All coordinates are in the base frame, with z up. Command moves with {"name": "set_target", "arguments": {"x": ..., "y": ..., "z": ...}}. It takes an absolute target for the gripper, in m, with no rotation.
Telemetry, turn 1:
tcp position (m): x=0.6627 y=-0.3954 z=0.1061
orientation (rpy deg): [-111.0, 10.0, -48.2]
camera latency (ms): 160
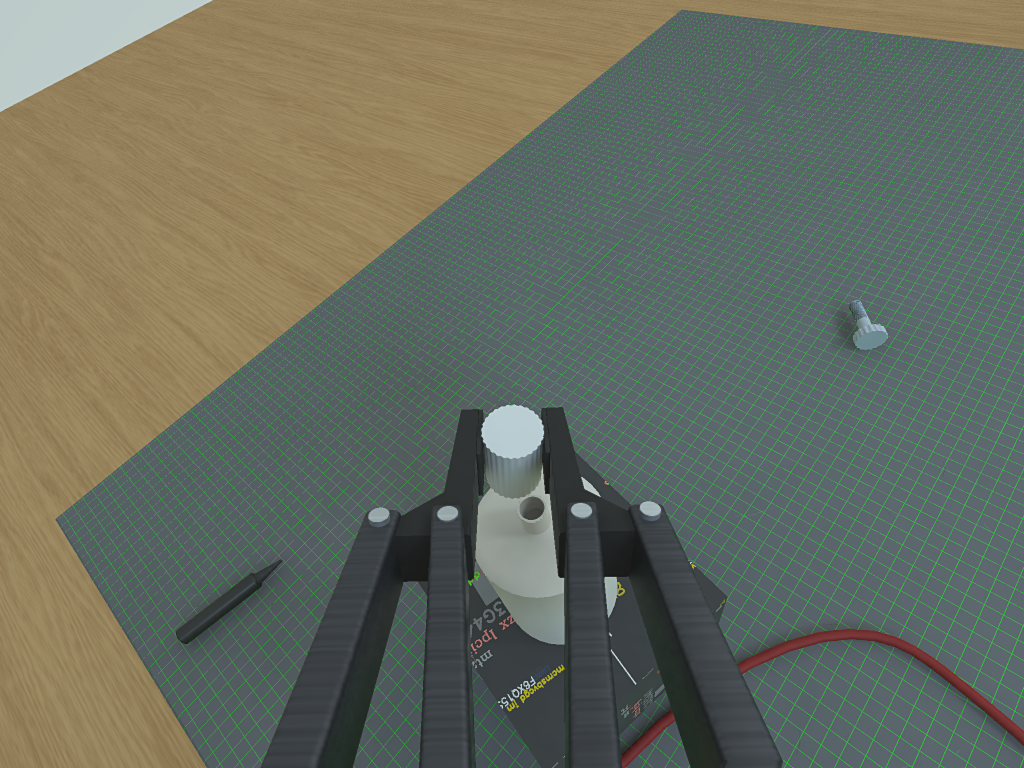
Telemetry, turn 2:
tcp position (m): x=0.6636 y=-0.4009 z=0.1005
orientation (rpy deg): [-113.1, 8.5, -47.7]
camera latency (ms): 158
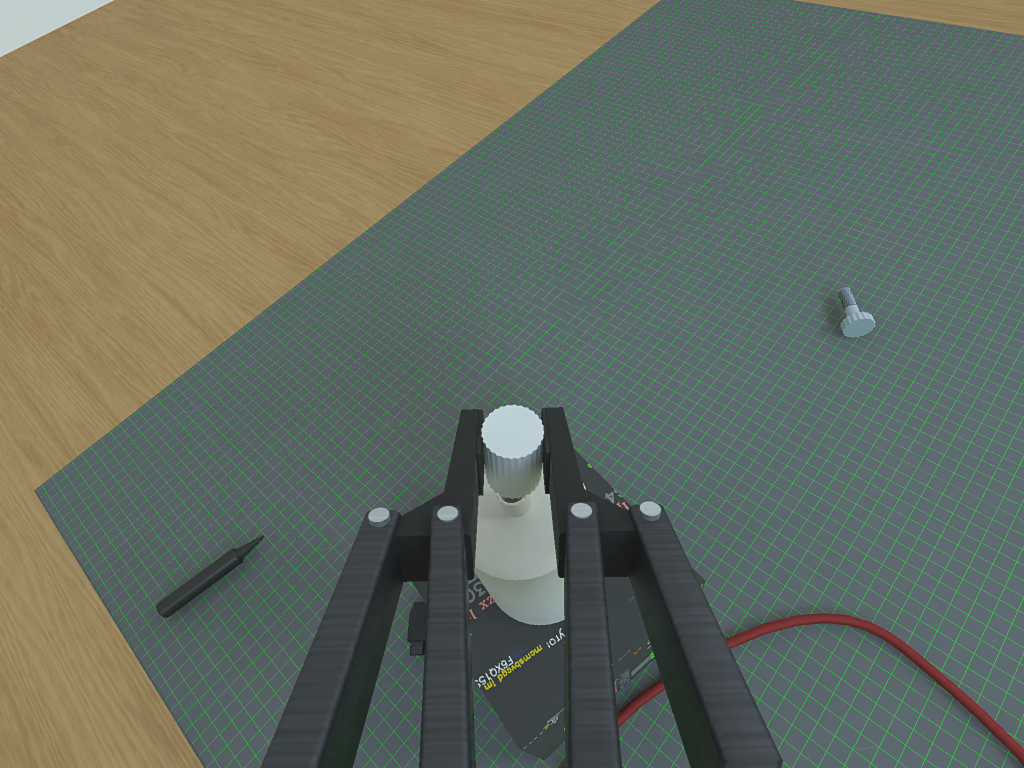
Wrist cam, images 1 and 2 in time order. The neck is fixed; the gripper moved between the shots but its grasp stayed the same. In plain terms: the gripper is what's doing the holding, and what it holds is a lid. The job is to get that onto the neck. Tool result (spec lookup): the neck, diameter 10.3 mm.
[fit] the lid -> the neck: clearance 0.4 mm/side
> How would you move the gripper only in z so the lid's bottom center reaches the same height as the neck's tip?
{"name": "set_target", "arguments": {"x": 0.6636, "y": -0.4009, "z": 0.0848}}
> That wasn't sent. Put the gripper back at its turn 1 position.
{"name": "set_target", "arguments": {"x": 0.6627, "y": -0.3954, "z": 0.1061}}
